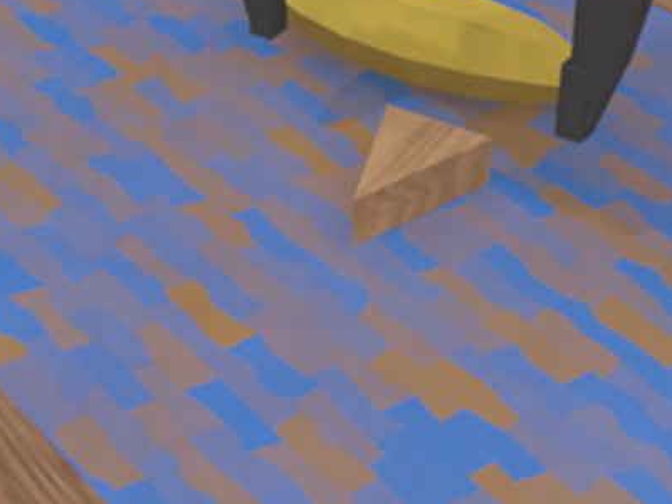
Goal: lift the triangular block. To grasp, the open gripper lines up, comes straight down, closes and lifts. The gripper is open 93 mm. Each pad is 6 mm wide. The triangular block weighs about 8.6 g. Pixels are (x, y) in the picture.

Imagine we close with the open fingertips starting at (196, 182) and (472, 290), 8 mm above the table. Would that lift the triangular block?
No.
